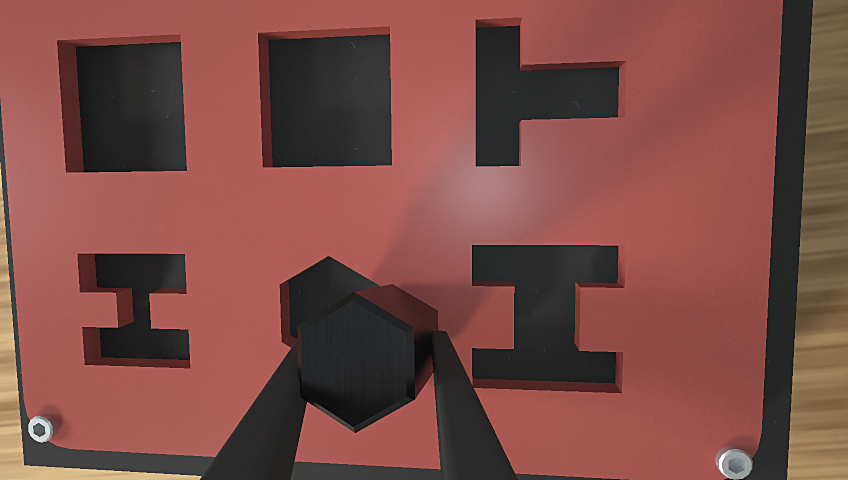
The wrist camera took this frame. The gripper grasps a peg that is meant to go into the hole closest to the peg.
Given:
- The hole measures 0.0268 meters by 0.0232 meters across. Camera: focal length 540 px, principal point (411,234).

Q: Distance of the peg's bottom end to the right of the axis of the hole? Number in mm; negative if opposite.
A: 15

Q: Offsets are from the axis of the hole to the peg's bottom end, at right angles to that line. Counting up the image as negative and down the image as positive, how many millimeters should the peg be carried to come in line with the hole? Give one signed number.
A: -4 mm

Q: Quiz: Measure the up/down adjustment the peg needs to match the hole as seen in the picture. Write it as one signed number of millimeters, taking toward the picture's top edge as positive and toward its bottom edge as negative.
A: +4 mm

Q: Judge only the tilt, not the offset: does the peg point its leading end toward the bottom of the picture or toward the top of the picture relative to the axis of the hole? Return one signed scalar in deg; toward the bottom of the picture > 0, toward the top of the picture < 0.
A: 8

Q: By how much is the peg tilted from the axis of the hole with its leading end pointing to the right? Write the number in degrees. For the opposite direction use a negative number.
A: 3

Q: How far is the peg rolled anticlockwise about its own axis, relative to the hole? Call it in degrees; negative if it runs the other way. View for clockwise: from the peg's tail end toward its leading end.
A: 1
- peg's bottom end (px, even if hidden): (394,336)
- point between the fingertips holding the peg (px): (374,340)
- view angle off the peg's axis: 15°
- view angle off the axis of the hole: 21°
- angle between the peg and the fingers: 28°
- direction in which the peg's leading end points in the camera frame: [0.18, 0.04, 0.98]
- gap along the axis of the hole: 1 mm
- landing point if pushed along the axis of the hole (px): (395,334)
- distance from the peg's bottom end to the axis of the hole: 15 mm
